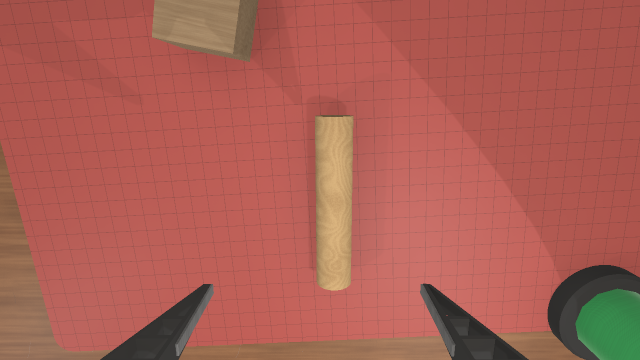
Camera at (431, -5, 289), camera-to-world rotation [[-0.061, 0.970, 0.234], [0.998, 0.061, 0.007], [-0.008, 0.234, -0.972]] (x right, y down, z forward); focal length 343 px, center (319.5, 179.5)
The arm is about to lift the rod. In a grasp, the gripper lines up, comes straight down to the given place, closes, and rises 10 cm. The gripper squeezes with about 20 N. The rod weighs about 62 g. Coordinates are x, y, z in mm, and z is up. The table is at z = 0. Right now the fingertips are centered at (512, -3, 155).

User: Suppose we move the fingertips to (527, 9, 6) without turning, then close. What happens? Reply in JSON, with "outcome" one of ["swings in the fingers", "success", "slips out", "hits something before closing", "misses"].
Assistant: {"outcome": "success"}

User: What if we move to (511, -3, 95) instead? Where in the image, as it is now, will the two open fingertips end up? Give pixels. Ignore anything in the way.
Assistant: (244, 232) and (393, 232)

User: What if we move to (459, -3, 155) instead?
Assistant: (212, 169) and (438, 169)

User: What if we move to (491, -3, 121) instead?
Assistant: (233, 216) and (407, 216)

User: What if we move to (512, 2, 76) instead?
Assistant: (257, 224) and (394, 224)

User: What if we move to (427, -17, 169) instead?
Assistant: (157, 83) and (422, 81)

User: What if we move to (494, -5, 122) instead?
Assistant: (228, 222) and (402, 221)

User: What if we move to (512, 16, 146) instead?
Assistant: (261, 280) and (456, 280)
